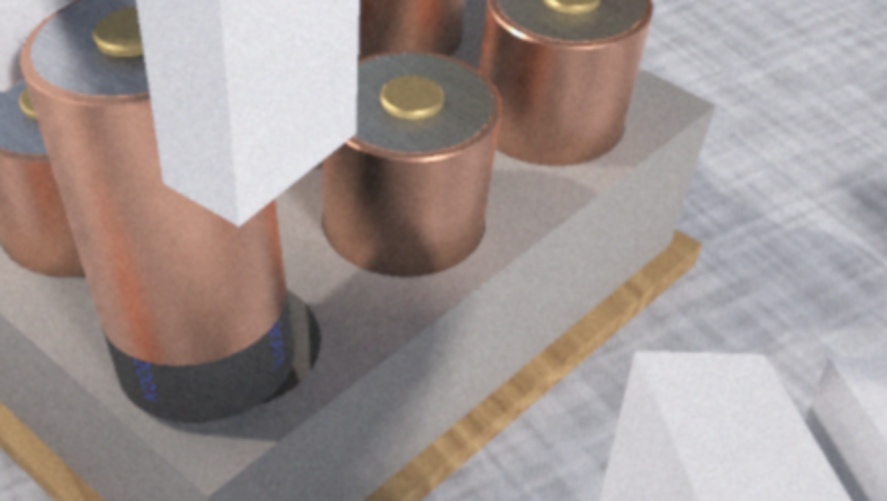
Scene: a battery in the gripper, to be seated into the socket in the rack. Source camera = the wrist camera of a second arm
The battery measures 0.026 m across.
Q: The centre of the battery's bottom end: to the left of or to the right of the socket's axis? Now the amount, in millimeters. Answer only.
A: Left, 4.1 mm

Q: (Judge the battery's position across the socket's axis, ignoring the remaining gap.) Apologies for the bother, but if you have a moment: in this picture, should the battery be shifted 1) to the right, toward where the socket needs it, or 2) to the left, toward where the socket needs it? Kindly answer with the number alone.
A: 1

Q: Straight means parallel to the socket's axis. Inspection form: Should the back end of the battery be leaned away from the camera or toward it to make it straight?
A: The back end should be leaned 4° toward the camera.

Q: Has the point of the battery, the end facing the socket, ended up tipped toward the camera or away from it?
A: Toward the camera

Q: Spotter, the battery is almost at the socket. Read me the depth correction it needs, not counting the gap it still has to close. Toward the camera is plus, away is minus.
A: -4.1 mm

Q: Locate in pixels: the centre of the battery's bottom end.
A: (205, 358)

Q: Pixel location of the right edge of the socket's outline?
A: (320, 330)

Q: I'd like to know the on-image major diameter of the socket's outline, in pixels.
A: 179 px

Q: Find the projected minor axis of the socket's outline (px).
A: 131 px

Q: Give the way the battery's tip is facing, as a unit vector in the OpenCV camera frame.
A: [0.09, 0.64, 0.77]

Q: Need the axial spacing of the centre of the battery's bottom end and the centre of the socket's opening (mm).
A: 1.2 mm

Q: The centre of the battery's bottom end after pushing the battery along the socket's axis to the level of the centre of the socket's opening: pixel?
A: (206, 363)
